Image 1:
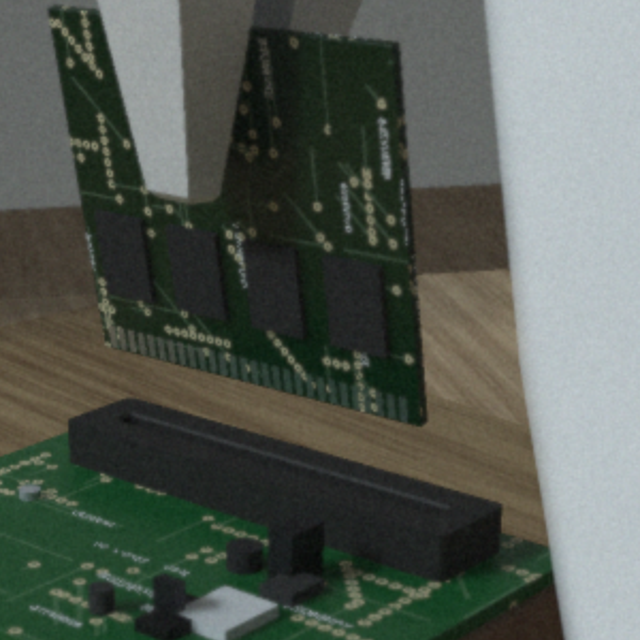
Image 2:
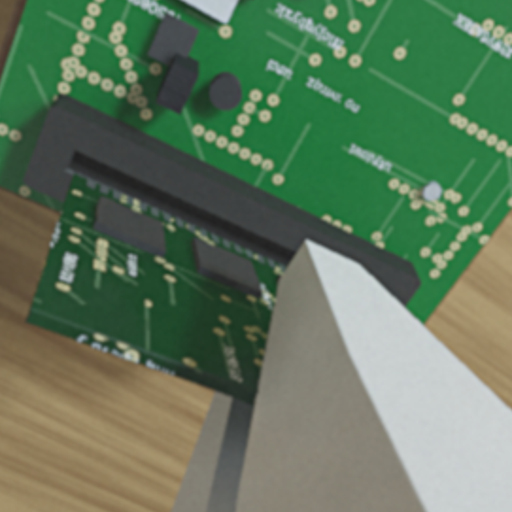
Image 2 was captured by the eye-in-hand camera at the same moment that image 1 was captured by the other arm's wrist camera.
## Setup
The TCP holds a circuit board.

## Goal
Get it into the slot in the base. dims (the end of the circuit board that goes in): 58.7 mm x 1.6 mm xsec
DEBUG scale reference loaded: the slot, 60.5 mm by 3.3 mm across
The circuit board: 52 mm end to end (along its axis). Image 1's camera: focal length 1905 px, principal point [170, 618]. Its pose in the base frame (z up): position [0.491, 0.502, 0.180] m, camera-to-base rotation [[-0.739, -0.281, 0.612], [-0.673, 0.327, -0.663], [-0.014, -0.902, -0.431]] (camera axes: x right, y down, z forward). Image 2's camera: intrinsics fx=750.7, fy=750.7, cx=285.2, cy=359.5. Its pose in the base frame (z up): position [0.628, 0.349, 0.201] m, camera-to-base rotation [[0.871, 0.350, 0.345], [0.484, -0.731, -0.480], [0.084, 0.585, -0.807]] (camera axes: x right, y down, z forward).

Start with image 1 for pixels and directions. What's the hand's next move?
Swing the circuit board's tail end 7° right and 8° away from the camera, pivoting on its leading end. Shift the circuit board 2.3 mm right and 2.5 mm away from the camera. Then slide it straight in.
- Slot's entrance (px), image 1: [271, 459]
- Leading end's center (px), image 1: [256, 382]
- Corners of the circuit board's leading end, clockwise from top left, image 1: [110, 348], [117, 344], [422, 421], [415, 427]
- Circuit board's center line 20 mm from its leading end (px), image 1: [240, 253]
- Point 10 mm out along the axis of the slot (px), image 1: [272, 395]
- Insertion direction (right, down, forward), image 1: [0.01, 0.90, 0.43]
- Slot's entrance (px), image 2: [236, 236]
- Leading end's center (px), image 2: [248, 255]
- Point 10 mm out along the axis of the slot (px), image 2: [237, 263]
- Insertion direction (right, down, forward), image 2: [-0.08, -0.59, 0.81]
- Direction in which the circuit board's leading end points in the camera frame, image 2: [-0.17, -0.45, 0.88]
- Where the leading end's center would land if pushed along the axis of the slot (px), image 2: [245, 220]
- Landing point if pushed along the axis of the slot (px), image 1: [256, 466]
